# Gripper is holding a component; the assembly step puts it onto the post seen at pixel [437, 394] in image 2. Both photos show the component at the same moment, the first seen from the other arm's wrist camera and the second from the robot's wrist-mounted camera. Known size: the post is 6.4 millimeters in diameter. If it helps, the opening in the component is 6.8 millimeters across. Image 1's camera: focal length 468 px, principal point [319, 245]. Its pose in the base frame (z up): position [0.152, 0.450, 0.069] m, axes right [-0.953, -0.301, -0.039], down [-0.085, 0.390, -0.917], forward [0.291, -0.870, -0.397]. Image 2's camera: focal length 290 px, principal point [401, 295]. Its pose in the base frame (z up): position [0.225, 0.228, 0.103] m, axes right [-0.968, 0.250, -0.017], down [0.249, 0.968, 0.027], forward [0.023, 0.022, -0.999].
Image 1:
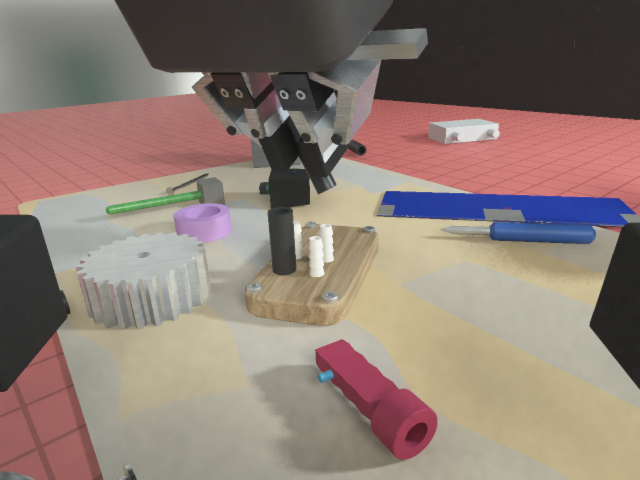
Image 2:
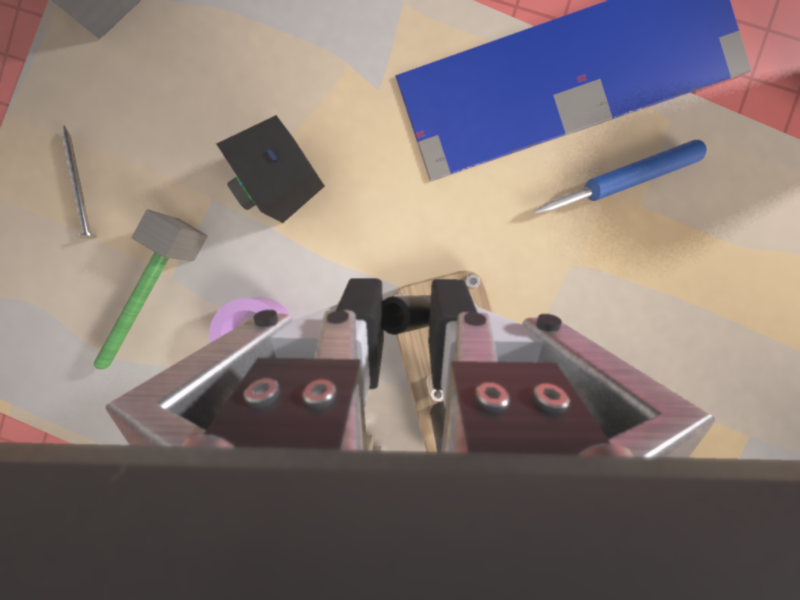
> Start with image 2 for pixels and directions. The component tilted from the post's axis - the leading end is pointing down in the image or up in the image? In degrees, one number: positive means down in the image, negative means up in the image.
0

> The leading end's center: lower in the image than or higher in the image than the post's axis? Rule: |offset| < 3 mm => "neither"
Higher

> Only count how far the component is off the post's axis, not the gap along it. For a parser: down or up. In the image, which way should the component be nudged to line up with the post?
down

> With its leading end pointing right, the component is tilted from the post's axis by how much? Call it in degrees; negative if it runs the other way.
30

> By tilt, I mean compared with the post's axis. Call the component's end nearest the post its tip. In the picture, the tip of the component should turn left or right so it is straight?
left

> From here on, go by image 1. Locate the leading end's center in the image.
[327, 189]

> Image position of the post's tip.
[294, 223]

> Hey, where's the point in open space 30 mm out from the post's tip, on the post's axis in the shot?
[289, 156]

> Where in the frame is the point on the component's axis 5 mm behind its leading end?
[322, 180]

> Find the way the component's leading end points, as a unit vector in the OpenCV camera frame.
[0.46, 0.89, 0.09]

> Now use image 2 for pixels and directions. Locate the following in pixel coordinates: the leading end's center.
[435, 309]

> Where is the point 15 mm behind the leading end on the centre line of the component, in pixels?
[414, 312]

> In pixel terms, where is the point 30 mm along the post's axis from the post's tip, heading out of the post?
[449, 436]

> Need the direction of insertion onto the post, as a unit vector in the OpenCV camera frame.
[0.02, -0.03, 1.00]

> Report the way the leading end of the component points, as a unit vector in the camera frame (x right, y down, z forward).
[0.52, -0.02, 0.86]

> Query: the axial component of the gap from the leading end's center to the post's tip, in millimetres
6.3

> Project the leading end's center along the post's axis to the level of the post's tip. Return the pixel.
[433, 308]

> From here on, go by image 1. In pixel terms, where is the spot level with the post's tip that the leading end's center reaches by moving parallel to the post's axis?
[328, 202]

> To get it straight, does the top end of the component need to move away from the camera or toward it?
Toward

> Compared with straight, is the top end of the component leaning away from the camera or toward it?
Away

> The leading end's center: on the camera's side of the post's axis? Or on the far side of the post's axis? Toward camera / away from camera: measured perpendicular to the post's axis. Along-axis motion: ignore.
Far side

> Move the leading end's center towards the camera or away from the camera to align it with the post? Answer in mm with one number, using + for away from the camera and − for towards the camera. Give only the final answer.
-27.6
